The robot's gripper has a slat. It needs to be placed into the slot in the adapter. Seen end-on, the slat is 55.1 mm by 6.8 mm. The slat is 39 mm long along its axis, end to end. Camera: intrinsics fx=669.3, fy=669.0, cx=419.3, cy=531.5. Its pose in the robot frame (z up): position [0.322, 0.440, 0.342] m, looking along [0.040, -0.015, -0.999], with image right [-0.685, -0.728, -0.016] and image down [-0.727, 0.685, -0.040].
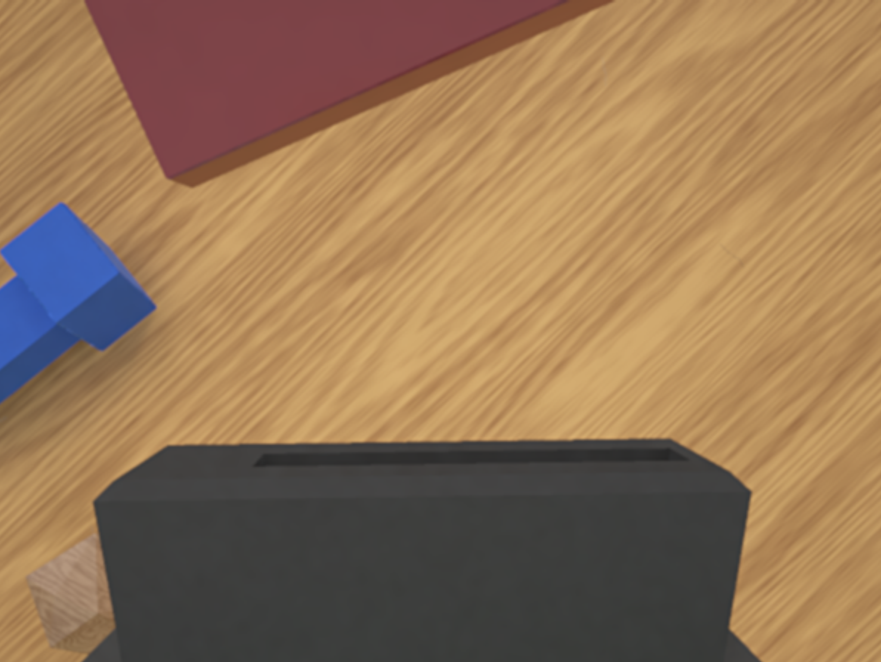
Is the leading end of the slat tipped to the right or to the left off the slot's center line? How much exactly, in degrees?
Right, 20 degrees

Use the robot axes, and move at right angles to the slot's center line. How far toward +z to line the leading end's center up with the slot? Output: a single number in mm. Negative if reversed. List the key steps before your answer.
Move to the right ≈ 1.4 mm, along [-0.70, -0.72, 0.05]
Move away from the viewer ≈ 17.6 mm, along [0.24, -0.30, -0.92]
z: 1.4 × 0.05 + 17.6 × -0.92 = -16.1 mm
=> -16.1

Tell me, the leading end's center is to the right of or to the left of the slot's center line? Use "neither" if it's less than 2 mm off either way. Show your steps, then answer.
Leading end at (463, 59), slot at (470, 456)
Gap along the axis ≈ 39.4 mm
Pushed straight in, it lands at (457, 495)
Its miss has a component of 11.9 px to the left
Scale that way ≈ 8.43 px/mm
Offset = 11.9 / 8.43 = 1.4 mm
=> neither

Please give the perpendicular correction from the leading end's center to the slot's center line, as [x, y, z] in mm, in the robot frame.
[3.2, -6.2, -16.2]

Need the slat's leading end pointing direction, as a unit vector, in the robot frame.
[-0.86, 0.33, -0.38]

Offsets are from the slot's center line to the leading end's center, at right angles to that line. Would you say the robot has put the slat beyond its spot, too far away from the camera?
No

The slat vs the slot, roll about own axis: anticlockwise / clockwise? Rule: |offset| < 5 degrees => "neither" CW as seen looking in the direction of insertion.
neither

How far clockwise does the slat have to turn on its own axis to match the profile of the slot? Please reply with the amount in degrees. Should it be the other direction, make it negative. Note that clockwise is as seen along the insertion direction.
-1

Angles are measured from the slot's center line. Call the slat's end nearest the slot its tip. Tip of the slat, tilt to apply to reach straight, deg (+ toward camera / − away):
3°

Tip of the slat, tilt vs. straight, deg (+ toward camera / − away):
-3°
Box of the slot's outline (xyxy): [252, 448, 691, 466]
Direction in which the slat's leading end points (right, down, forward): [0.35, 0.87, 0.34]
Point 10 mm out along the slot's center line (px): (471, 379)
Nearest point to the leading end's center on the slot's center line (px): (476, 109)
